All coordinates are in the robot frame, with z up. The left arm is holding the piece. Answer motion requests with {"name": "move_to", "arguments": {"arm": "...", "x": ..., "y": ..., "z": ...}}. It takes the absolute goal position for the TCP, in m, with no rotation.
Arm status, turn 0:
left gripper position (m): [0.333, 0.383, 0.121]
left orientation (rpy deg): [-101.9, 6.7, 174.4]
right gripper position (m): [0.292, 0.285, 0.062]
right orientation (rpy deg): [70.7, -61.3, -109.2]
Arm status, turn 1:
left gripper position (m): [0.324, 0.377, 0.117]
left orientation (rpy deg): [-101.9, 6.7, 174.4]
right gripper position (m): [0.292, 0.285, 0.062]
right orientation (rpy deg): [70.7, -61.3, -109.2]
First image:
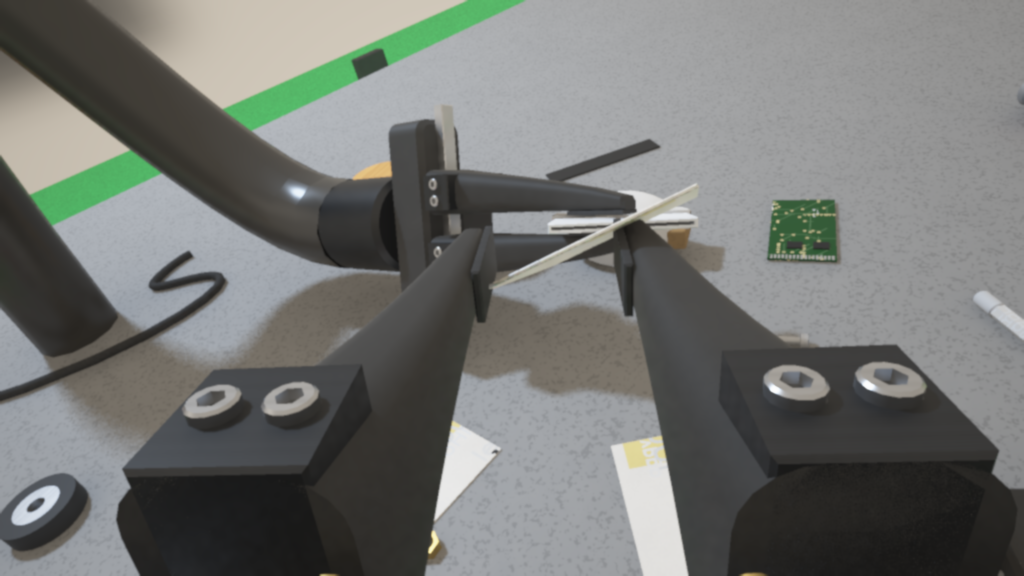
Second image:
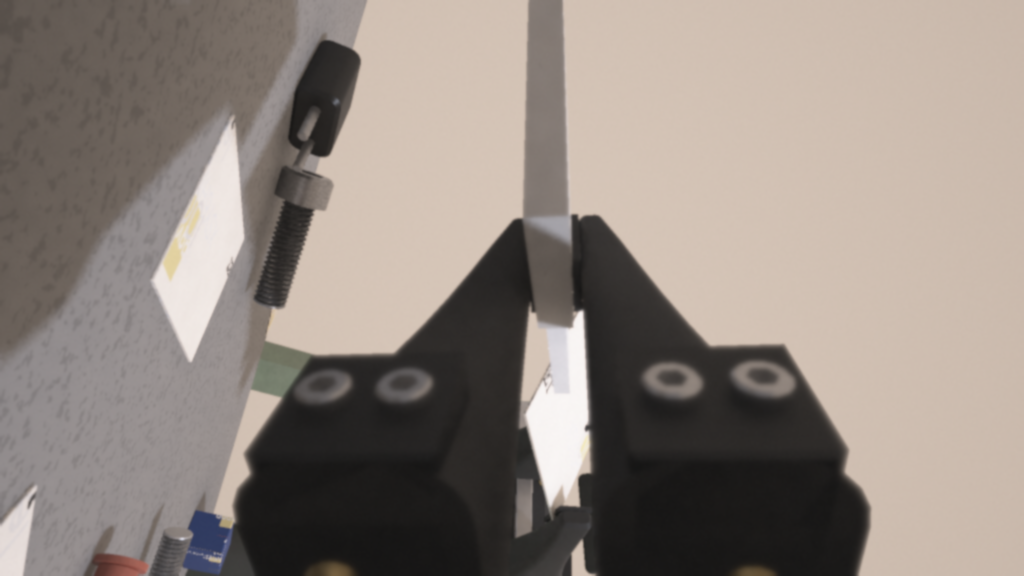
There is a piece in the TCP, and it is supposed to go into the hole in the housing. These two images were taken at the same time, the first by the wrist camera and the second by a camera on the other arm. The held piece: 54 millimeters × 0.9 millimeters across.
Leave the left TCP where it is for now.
{"name": "move_to", "arguments": {"arm": "left", "x": 0.324, "y": 0.377, "z": 0.117}}
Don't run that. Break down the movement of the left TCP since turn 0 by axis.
[-0.009, -0.006, -0.004]
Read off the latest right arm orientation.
[70.7, -61.3, -109.2]
